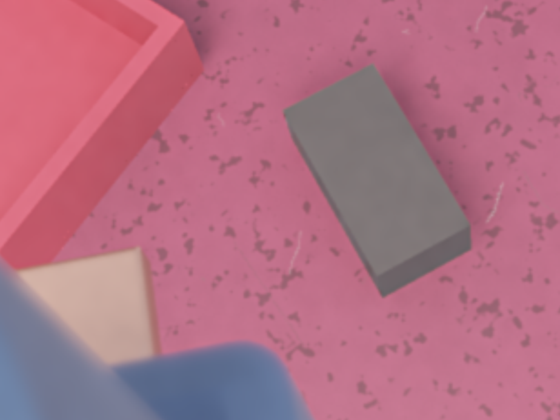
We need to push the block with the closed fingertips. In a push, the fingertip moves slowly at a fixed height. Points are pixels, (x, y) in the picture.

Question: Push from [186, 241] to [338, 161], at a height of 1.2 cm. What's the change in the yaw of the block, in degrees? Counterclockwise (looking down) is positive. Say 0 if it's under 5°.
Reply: -18
